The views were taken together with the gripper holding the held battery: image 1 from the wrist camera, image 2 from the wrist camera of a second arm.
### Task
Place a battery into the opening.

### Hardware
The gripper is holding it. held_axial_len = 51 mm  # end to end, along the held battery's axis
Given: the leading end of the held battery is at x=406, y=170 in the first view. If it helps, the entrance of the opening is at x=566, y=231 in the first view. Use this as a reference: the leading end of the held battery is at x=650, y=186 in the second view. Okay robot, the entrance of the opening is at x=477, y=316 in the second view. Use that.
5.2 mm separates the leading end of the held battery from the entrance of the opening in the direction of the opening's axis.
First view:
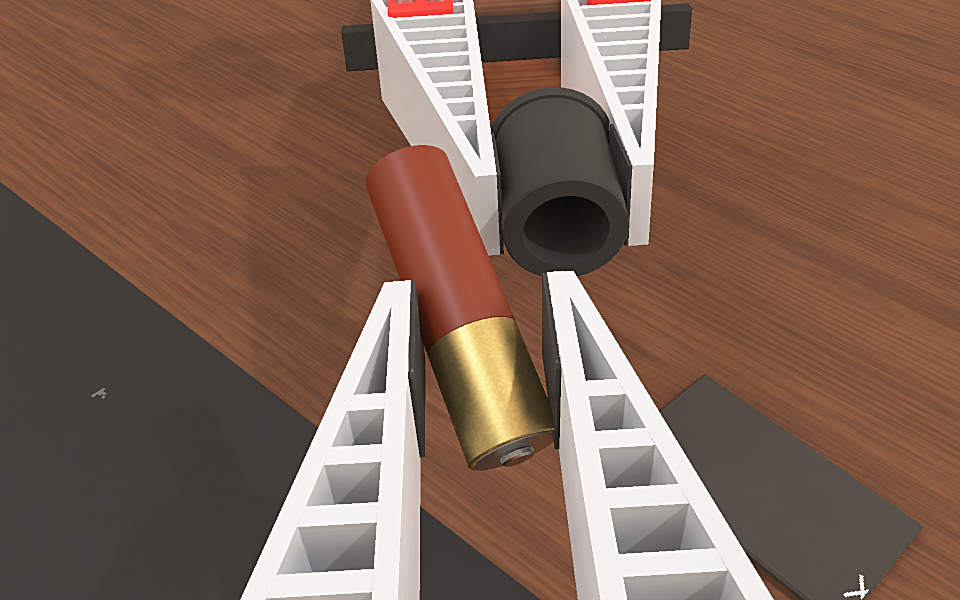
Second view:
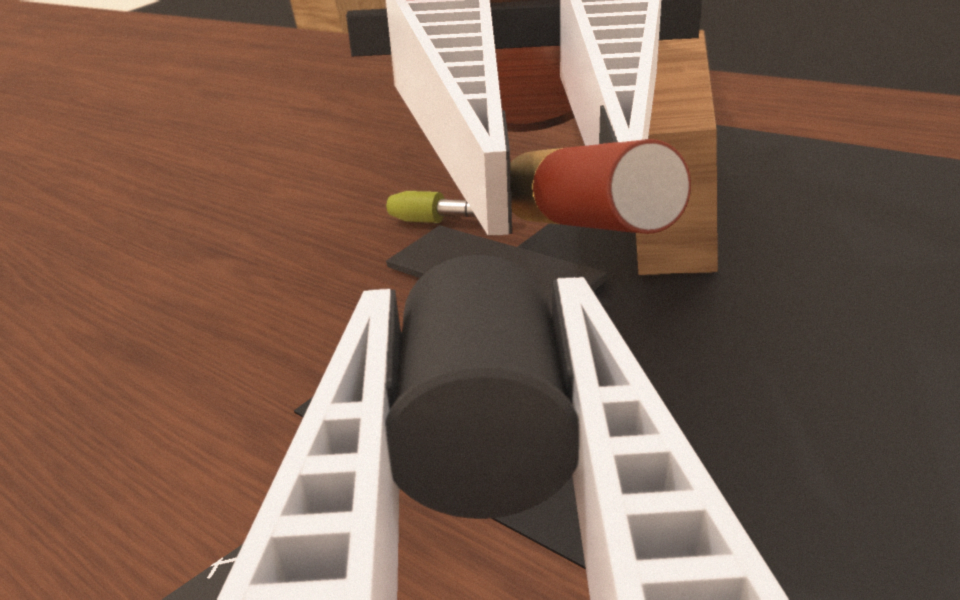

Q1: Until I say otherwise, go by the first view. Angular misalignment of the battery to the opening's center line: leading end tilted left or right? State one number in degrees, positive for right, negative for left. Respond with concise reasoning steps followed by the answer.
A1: Leading end at x=406, y=170
50 mm back along its center line: x=515, y=452
If it were straight, that would be at x=397, y=399
The difference has a component of 105.5 px right
At about 7.54 px/mm, that's 105.5 / 7.54 = 14.0 mm
Its tail end leans asin(14.0 / 50) = 16° that way, so its leading end points left
Answer: -16
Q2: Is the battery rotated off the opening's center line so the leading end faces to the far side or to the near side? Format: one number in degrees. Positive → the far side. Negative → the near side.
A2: -25
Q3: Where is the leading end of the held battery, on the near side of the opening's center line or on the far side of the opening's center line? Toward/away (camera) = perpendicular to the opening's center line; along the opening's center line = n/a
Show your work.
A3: The first view: leading end at x=406, y=170, opening at x=566, y=231
The second view: leading end at x=650, y=186, opening at x=477, y=316
Let g be the gap along the axis, d the offset away from the first view's camera, and s the offset to the right in the first view
s ≈ -26.7 mm
In the first view it looks -14.8 mm out along the axis: 0.62 g + 0.78 d + 0.11 s = -14.8
In the second view it looks 18.7 mm out along the axis: 0.57 g - 0.82 d + 0.01 s = 18.7
Solving: g = 5.3 mm, d = -19.4 mm
Answer: Near side
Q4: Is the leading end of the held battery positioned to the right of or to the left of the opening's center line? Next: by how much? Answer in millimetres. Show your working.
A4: Leading end at x=406, y=170, opening at x=566, y=231
Gap along the axis ≈ 5.2 mm
Pushed straight in, it lands at x=407, y=153
Its miss has a component of 151.8 px left
Scale that way ≈ 5.68 px/mm
Offset = 151.8 / 5.68 = 26.7 mm
Answer: Left, 26.7 mm
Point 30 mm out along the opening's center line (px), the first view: x=587, y=347
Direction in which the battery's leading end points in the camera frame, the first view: [-0.35, -0.86, 0.37]
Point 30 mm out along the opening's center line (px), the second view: x=473, y=226
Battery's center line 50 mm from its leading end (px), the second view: x=534, y=186
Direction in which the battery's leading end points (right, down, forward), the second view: [0.29, 0.12, -0.95]
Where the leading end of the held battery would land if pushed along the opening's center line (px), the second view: x=657, y=202
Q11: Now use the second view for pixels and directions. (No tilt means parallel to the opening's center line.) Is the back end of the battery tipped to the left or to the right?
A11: left
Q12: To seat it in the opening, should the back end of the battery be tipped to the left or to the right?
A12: right
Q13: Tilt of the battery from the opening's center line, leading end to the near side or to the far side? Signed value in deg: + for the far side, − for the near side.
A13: -22
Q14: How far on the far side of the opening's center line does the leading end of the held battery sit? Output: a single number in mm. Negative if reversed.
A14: -13.6
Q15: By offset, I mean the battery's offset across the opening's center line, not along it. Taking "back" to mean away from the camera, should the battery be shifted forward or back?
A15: back
